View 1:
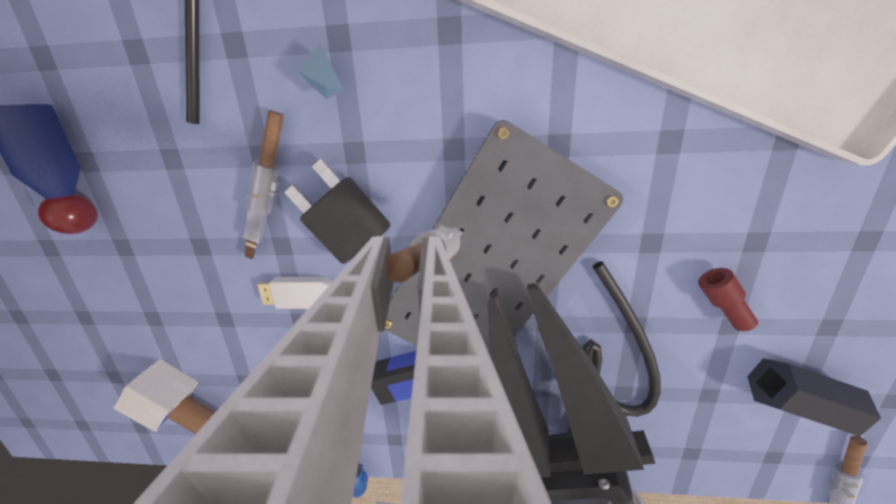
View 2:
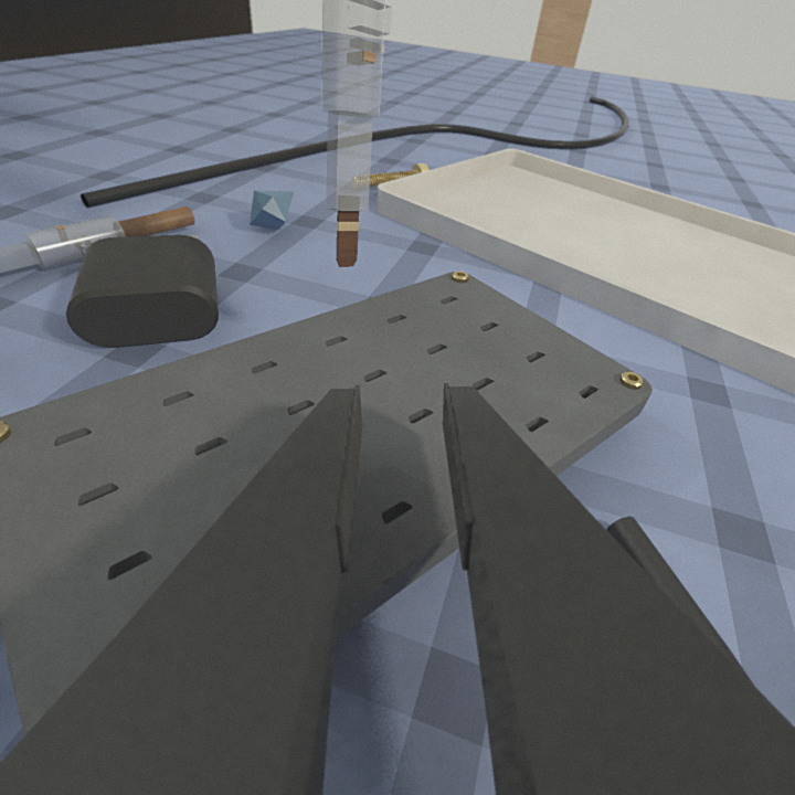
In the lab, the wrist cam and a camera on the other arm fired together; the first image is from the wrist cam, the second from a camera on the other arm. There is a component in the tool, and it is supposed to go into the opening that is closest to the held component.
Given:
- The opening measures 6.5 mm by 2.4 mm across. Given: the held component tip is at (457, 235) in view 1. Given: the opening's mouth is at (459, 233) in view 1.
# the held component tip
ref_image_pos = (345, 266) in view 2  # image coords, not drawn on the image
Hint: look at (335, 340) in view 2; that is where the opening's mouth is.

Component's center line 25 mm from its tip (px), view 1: (448, 241)
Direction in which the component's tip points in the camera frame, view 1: [0.19, -0.13, 0.97]
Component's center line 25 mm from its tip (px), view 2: (349, 151)
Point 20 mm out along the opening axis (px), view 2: (335, 269)
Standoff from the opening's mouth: 18.6 mm
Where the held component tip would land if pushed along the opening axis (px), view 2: (344, 331)
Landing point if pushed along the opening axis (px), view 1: (460, 223)
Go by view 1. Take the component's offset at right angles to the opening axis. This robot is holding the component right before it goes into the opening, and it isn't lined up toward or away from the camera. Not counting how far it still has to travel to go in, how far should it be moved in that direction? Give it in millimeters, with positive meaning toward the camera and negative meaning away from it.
-5.1 mm
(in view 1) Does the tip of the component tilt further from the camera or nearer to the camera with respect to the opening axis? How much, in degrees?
14 deg further
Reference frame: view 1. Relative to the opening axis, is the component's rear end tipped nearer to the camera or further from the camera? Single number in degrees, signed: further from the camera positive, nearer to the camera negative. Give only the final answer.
-14
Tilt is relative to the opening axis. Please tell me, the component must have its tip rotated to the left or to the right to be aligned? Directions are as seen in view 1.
To the left.
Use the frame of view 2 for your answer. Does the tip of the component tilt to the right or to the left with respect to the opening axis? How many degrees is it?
1 deg left
